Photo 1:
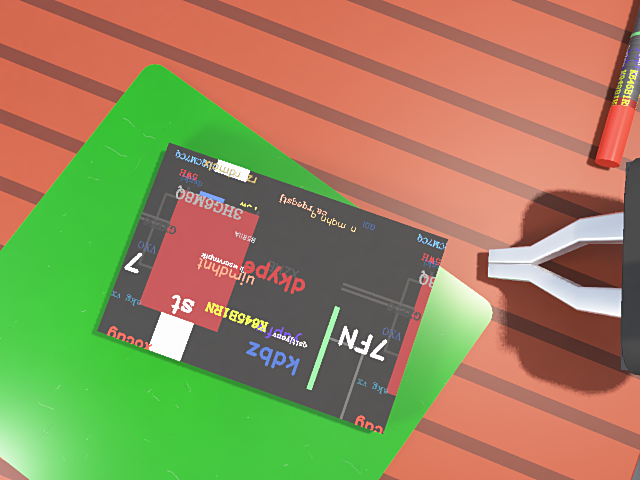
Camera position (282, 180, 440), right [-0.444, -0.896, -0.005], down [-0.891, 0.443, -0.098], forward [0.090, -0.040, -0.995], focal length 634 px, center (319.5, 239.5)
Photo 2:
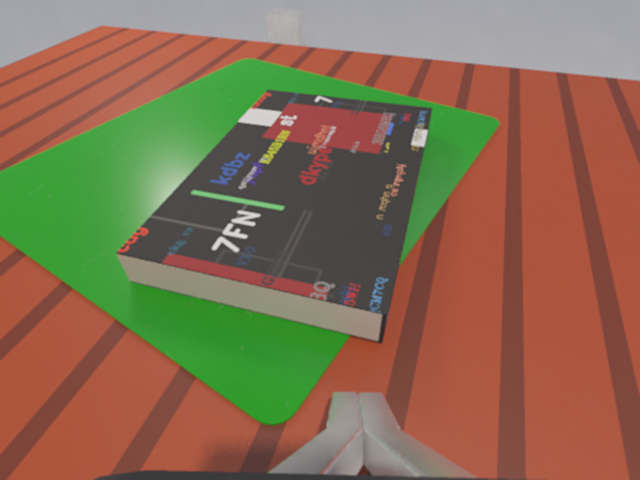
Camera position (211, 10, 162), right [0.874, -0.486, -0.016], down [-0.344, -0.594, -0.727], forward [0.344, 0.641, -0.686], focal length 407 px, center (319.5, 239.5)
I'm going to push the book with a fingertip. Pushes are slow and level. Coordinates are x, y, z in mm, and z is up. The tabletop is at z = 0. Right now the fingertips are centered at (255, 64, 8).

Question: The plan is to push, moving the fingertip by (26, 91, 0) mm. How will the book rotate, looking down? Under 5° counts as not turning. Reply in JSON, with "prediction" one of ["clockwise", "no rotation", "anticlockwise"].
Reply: {"prediction": "no rotation"}
